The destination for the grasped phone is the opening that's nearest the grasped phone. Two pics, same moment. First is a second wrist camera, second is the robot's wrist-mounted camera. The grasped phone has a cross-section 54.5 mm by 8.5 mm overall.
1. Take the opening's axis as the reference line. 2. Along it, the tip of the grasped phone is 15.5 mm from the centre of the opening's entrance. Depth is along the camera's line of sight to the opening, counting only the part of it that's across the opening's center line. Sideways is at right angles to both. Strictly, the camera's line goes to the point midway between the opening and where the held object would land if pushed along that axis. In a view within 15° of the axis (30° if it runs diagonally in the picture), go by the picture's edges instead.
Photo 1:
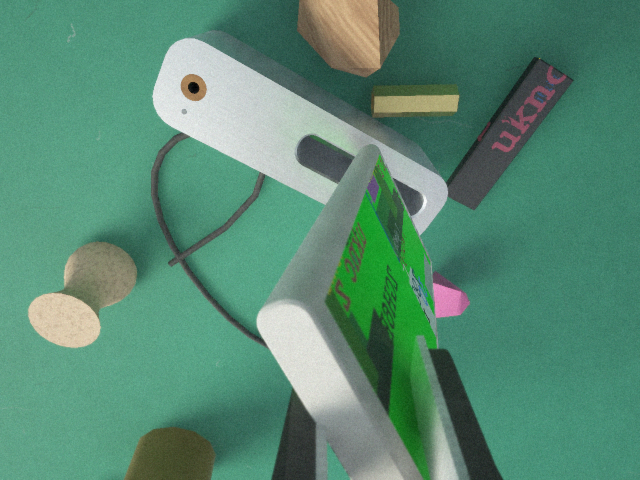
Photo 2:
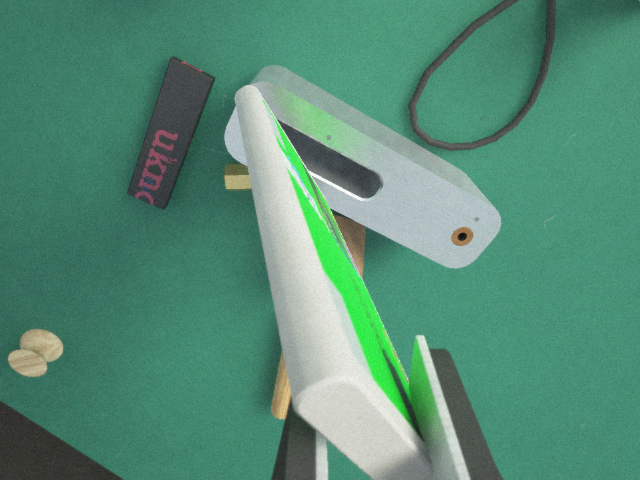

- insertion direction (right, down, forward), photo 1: [0.00, -0.49, 0.87]
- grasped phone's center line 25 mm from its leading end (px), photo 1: (392, 233)
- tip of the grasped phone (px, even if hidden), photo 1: (395, 210)
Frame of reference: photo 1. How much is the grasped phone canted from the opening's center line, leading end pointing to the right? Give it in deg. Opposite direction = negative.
9
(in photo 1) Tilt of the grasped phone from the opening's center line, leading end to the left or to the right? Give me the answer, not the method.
right
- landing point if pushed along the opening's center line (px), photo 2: (286, 141)
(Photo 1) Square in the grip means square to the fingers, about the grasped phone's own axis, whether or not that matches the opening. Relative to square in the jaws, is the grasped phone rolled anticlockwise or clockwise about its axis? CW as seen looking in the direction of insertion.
anticlockwise
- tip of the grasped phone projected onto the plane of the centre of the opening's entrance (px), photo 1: (389, 194)
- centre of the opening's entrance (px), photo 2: (316, 158)
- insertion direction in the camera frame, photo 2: [0.00, -0.49, 0.87]
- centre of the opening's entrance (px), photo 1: (362, 178)
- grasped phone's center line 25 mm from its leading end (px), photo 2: (296, 186)
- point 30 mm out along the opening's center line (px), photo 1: (370, 209)
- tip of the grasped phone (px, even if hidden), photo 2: (284, 153)
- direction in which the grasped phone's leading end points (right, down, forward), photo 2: [-0.21, -0.58, 0.79]
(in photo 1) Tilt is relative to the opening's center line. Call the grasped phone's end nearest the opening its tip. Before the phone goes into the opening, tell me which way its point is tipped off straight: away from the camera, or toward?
Away
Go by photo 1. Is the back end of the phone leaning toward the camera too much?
Yes
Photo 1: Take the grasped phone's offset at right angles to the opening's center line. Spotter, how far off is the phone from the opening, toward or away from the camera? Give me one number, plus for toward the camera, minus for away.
-10.6 mm
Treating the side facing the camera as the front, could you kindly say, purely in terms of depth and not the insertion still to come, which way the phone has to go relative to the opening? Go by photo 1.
Toward the front
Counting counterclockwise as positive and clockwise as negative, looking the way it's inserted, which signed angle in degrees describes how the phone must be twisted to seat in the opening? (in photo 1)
32°
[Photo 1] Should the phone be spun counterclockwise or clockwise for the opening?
Counterclockwise
